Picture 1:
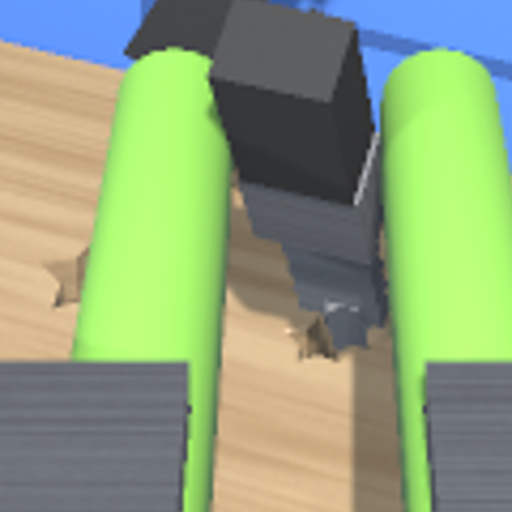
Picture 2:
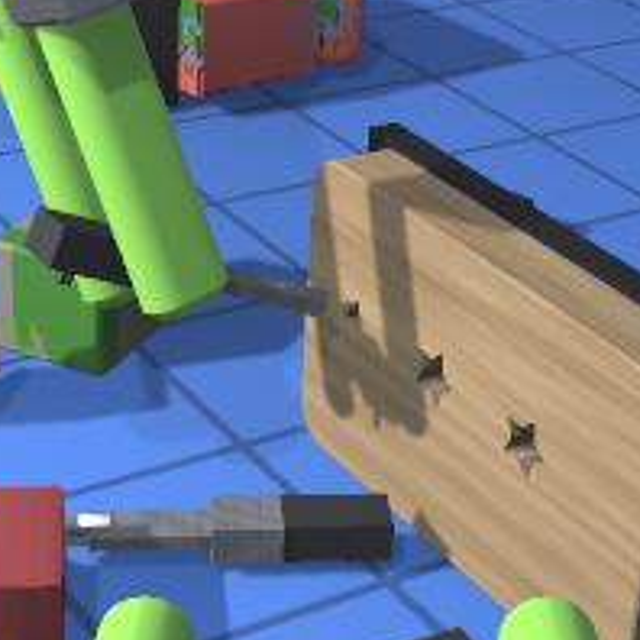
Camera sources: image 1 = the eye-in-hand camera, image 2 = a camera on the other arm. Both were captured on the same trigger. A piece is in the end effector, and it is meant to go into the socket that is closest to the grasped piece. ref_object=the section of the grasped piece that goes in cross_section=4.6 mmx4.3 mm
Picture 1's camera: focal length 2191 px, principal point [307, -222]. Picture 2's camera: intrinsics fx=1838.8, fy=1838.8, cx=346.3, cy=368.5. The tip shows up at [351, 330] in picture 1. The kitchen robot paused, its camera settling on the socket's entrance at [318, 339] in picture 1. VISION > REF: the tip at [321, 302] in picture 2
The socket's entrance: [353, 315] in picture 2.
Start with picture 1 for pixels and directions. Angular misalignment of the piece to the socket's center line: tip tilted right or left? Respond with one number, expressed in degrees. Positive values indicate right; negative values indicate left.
6

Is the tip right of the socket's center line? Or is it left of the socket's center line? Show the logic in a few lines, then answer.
Tip at [351, 330], socket at [318, 339]
Gap along the axis ≈ 3.8 mm
Pushed straight in, it lands at [350, 361]
Its miss has a component of 32.3 px right
Scale that way ≈ 11.45 px/mm
Offset = 32.3 / 11.45 = 2.8 mm
Answer: Right

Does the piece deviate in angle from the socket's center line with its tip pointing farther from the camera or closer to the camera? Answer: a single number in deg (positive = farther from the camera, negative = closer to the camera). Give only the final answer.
23

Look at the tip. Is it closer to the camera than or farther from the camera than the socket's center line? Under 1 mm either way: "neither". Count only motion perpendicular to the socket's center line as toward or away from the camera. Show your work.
Picture 1: tip at [351, 330], socket at [318, 339]
Picture 2: tip at [321, 302], socket at [353, 315]
Let g be the gap along the axis, d the offset away from picture 1's camera, and s the offset to the right in picture 1
s ≈ 2.8 mm
In picture 1 it looks 0.8 mm out along the axis: 0.7 g + 0.72 d - 0.01 s = 0.8
In picture 2 it looks -3.1 mm across the axis (down is positive): 0.97 d - 0.26 s = -3.1
Solving: g = 3.7 mm, d = -2.4 mm
Answer: Closer
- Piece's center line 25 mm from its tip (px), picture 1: [321, 208]
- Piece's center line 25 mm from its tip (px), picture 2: [193, 272]
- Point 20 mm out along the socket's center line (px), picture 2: [242, 343]
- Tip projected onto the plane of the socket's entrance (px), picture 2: [341, 298]

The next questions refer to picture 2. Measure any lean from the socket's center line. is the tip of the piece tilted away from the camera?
yes

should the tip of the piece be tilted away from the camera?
no
